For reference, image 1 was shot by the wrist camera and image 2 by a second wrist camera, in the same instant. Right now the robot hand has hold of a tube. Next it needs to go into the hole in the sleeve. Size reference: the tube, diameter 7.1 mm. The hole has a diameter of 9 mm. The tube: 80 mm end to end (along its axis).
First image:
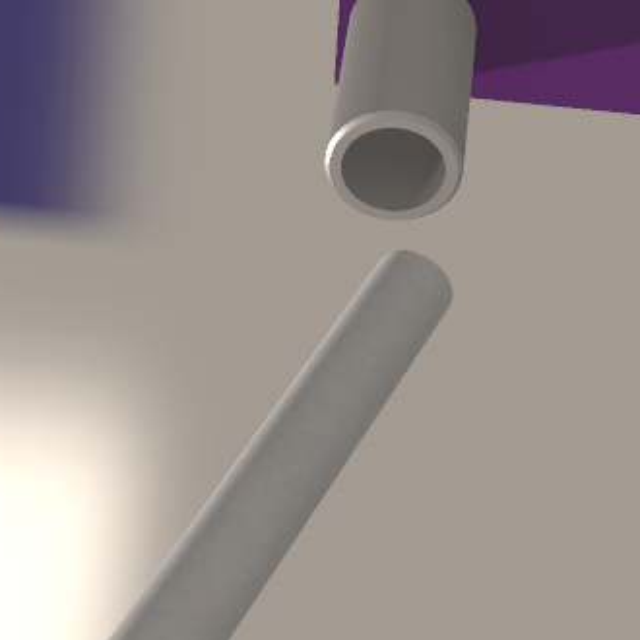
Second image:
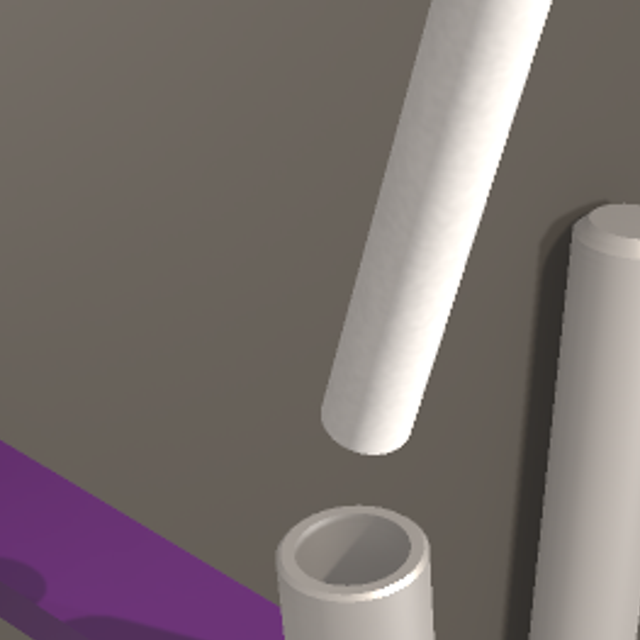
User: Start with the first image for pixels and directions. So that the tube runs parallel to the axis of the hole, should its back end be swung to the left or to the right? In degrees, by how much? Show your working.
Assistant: Tip at (414, 284)
30 mm back along its center line: (244, 530)
If it were straight, that would be at (381, 567)
The difference has a component of 141.1 px to the left
At about 13.49 px/mm, that's 141.1 / 13.49 = 10.5 mm
Its back end leans asin(10.5 / 30) = 20° that way, so its tip points to the right
So: right, 20°
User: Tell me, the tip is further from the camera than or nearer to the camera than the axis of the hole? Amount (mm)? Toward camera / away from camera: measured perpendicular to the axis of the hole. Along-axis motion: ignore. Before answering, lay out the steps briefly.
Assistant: The first image: tip at (414, 284), hole at (393, 170)
The second image: tip at (366, 419), hole at (352, 548)
Let g be the gap along the axis, d the offset away from the first image's camera, and s the offset to the right in the first image
s ≈ 3.0 mm
In the first image it looks 9.1 mm out along the axis: 0.64 g + 0.77 d - 0.01 s = 9.1
In the second image it looks 1.9 mm across the axis (right is positive): 0.74 d - 0.67 s = 1.9
Solving: g = 7.9 mm, d = 5.3 mm
So: further, 5.3 mm
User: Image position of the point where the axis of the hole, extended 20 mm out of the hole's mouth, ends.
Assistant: (370, 337)
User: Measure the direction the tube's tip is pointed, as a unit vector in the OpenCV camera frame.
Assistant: [0.48, -0.69, 0.54]
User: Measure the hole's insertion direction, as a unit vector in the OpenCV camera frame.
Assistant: [0.14, -0.79, 0.60]
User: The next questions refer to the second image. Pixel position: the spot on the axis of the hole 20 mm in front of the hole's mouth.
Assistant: (334, 328)
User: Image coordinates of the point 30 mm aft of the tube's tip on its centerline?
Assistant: (453, 126)
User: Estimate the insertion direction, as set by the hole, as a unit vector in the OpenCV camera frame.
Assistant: [0.00, 0.79, 0.61]
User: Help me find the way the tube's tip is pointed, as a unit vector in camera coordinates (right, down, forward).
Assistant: [-0.27, 0.61, 0.75]
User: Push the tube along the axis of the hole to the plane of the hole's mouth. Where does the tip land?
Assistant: (372, 502)
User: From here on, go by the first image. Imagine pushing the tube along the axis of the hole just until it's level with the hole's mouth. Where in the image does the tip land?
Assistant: (421, 220)
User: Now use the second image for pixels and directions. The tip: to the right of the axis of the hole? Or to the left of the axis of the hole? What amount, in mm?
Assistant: right, 1.8 mm
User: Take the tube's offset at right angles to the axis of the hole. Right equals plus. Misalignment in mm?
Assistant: 1.8 mm
